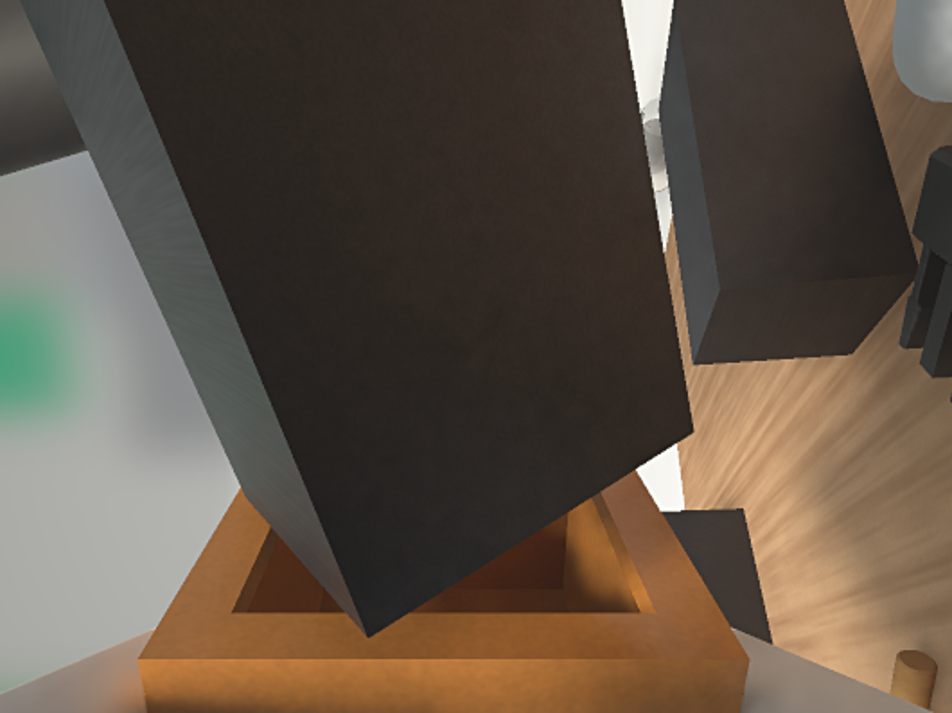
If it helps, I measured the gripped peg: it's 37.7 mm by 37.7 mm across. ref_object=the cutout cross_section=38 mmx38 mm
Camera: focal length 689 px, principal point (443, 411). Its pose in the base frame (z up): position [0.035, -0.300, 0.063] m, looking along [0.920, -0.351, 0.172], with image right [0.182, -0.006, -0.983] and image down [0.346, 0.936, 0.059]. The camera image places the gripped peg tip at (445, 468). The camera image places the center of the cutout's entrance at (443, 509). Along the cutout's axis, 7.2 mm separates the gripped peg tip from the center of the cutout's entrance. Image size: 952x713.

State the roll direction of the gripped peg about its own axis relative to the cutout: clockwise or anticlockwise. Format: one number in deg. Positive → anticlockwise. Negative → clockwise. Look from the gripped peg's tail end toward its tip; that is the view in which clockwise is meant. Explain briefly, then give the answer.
Across its tip, its midline runs from (292, 552) to (570, 399)
Matched to the cutout, that would run from (287, 509) to (610, 425)
So it's rolled about 31° anticlockwise
Answer: 31
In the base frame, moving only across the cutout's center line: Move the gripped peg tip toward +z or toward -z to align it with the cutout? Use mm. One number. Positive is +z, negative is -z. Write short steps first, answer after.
Move to the right ≈ -0.2 mm, along [0.18, 0.00, -0.98]
Move away from the viewer ≈ 3.6 mm, along [0.74, -0.66, 0.14]
z: -0.2 × -0.98 + 3.6 × 0.14 = 0.7 mm
Answer: 0.7
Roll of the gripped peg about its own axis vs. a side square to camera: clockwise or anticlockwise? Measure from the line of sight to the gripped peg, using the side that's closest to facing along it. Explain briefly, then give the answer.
Across its tip, its midline runs from (292, 552) to (570, 399)
Square to the camera, that would run from (284, 521) to (603, 416)
So it's rolled about 23° anticlockwise
Answer: Anticlockwise
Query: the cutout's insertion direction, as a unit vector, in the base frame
[0.65, 0.75, 0.12]
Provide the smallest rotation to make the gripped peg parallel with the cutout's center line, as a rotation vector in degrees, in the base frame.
[12, -11, 4]
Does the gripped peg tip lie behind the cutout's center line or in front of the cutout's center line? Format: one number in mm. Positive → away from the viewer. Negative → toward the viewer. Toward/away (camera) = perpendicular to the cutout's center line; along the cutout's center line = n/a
-3.6
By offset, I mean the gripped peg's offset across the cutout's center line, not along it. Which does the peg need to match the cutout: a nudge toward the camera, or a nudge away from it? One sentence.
It needs a nudge away from the camera.
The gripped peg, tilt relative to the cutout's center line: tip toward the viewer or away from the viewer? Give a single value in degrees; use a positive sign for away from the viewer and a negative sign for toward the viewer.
1
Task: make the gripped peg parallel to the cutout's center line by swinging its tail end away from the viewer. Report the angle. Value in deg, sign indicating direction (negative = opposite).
1
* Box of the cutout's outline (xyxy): [244, 446, 643, 607]
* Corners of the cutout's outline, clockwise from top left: (314, 446), (573, 446), (643, 607), (244, 607)
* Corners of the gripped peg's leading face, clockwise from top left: (245, 497), (486, 377), (694, 432), (368, 638)
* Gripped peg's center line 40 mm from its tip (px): (323, 92)
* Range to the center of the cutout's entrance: 8.4 cm
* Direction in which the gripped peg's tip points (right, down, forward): [0.28, 0.89, 0.36]
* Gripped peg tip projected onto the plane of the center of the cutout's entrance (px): (445, 525)
